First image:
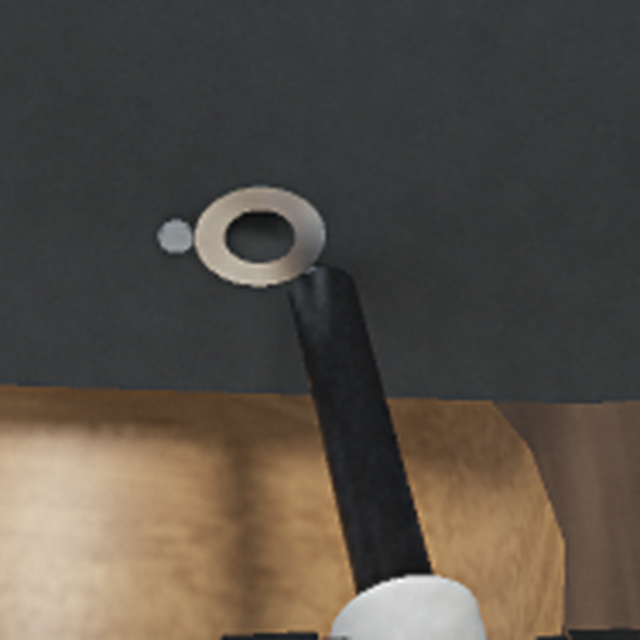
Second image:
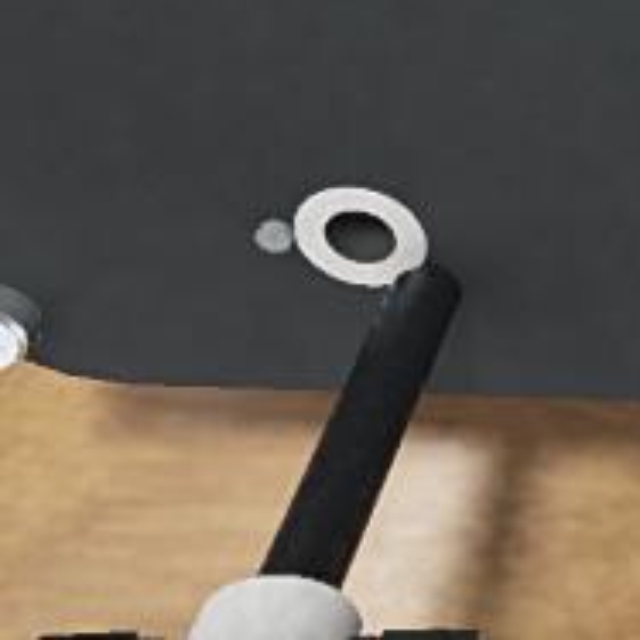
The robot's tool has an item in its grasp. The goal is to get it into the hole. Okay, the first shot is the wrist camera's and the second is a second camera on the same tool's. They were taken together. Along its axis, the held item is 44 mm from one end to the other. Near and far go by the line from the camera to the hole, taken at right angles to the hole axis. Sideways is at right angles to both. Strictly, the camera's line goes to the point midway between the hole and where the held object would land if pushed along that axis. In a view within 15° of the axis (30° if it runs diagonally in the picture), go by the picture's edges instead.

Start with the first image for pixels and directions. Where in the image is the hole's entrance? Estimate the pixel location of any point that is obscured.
(259, 236)
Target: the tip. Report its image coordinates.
(320, 282)
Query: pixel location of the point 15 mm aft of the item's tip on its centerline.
(388, 556)
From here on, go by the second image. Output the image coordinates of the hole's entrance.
(360, 236)
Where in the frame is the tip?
(430, 282)
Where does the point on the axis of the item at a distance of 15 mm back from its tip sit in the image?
(310, 556)
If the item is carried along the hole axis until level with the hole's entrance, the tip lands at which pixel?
(432, 277)
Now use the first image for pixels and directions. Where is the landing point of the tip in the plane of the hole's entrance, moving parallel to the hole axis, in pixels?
(319, 277)
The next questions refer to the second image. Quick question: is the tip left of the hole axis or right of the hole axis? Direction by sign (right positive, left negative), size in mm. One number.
4.8
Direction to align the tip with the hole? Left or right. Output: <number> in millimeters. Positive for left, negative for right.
4.8
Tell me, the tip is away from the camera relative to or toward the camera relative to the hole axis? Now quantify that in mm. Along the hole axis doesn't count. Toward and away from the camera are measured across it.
away, 0.7 mm
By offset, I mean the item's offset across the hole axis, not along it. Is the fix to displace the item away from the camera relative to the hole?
No
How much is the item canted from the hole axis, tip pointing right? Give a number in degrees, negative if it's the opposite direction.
-7
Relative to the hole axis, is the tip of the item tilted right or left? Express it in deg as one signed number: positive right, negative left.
-7
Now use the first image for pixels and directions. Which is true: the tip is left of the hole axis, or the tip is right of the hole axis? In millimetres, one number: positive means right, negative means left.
3.3
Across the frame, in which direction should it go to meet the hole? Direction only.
left
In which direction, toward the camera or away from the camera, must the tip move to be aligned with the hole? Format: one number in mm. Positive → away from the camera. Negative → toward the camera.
-3.6
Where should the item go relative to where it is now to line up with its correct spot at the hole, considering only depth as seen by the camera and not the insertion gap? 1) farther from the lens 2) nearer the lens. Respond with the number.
2
